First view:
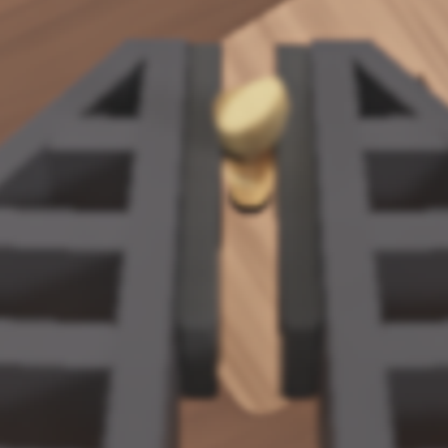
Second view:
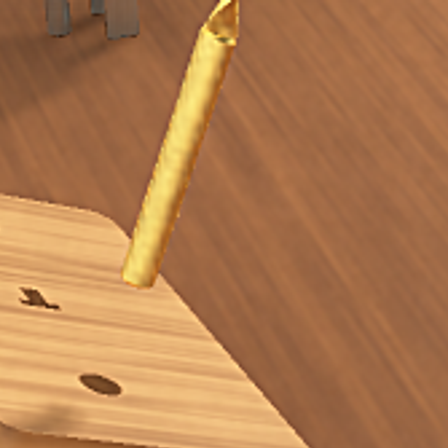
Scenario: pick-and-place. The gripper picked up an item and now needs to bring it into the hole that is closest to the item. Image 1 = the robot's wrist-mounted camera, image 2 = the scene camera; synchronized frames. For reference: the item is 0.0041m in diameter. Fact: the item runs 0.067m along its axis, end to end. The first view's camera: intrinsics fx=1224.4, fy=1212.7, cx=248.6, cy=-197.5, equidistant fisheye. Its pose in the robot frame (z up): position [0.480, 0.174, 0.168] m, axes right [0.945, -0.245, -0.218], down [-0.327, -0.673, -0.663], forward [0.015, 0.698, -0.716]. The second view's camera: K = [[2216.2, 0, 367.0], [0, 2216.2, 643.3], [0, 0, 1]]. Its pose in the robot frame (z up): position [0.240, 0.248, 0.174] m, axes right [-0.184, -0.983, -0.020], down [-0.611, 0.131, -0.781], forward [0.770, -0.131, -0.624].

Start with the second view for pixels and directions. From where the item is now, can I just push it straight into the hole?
Yes. It's lined up and straight, so slide it straight in.
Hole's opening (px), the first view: (249, 194)
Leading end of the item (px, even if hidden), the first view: (249, 187)
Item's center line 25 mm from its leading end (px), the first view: (249, 168)
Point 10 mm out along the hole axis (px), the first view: (249, 188)
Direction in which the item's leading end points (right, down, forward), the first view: [0.00, 0.38, 0.93]
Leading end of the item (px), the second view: (136, 282)
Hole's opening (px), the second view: (100, 384)
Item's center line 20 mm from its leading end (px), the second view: (190, 120)
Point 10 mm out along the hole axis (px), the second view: (126, 308)
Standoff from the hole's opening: 13.5 mm
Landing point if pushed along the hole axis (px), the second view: (101, 384)
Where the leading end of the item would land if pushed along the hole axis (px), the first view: (249, 195)

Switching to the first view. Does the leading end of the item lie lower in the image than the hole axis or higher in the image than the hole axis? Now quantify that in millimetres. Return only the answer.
0.1 mm lower
